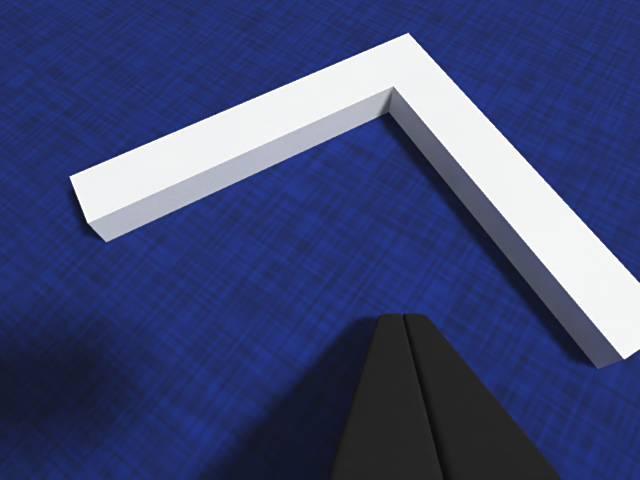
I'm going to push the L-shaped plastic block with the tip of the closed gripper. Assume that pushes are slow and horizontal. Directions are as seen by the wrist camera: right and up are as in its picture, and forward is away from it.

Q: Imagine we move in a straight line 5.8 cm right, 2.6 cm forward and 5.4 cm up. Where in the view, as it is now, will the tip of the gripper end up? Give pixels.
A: (583, 123)

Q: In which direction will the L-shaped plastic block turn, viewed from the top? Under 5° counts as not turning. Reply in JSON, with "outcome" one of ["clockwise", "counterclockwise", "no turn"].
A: {"outcome": "counterclockwise"}
